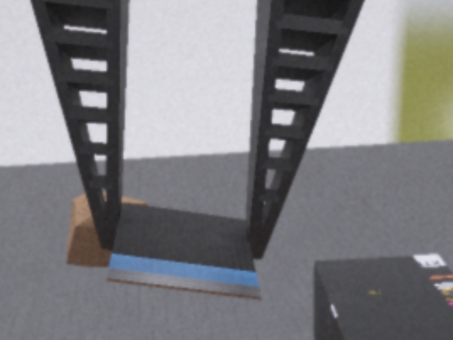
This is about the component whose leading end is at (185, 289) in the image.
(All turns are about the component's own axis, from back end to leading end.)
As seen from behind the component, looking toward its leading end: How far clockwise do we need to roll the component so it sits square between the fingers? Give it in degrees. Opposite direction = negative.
4
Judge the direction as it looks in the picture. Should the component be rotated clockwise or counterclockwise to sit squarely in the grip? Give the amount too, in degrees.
Counterclockwise, 4 degrees
